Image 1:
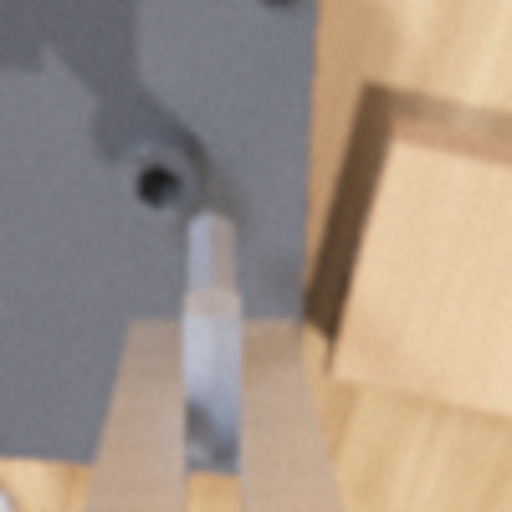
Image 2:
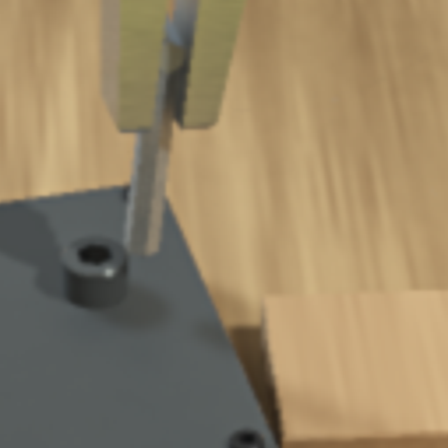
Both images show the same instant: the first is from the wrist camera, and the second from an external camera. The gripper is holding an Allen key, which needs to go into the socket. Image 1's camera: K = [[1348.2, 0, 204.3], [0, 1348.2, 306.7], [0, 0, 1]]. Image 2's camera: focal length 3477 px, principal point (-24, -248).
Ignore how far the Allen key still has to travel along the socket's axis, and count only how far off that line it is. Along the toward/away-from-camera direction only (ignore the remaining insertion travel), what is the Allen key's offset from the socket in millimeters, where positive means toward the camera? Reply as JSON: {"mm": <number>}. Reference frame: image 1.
{"mm": -2.8}
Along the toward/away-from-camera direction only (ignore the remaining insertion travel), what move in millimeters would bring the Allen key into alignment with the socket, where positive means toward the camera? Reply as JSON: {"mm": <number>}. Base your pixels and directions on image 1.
{"mm": 2.8}
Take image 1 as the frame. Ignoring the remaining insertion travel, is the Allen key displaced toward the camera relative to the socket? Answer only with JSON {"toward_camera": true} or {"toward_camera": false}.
{"toward_camera": false}
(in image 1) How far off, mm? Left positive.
-9.0 mm
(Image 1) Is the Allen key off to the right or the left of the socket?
It's off to the right.
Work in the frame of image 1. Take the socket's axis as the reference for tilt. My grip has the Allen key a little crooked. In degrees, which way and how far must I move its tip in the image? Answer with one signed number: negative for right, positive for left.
-6°
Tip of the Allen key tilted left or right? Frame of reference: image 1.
Left
